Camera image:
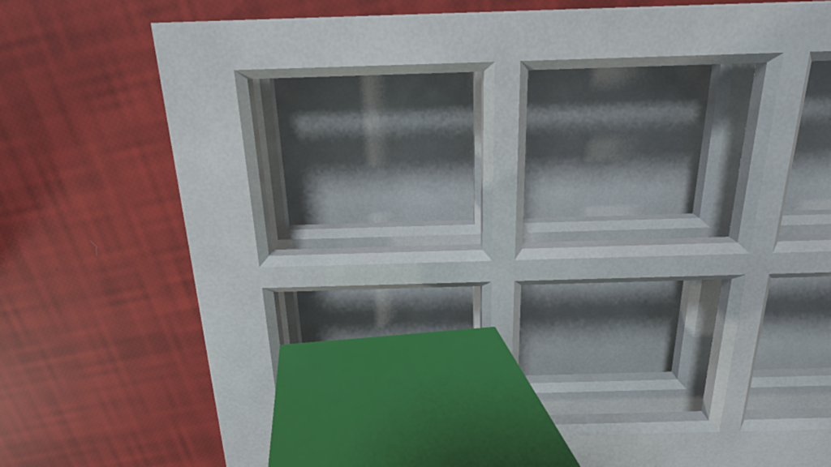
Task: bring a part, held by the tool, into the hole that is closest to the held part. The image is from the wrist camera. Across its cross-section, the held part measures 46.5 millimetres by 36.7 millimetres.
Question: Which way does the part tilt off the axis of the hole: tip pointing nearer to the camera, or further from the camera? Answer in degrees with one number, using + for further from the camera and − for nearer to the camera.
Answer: 0
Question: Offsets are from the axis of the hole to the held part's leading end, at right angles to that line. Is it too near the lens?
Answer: No
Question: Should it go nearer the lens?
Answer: Yes
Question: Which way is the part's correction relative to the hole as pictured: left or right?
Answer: Left
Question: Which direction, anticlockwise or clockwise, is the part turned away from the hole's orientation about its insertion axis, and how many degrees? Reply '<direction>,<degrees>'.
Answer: clockwise,2
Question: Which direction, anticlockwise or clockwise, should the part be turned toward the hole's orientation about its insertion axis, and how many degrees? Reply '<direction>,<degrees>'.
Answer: anticlockwise,2
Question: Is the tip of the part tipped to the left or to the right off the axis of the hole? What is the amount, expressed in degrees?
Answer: Left, 10 degrees
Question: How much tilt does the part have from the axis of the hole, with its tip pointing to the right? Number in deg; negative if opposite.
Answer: -10
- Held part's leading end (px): (391, 406)
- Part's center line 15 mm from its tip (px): (401, 451)
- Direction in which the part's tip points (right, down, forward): [-0.17, -0.34, 0.93]
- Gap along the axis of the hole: 13.8 mm
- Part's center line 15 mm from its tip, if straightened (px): (388, 451)
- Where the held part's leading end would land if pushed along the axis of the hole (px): (393, 372)
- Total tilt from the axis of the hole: 10 degrees
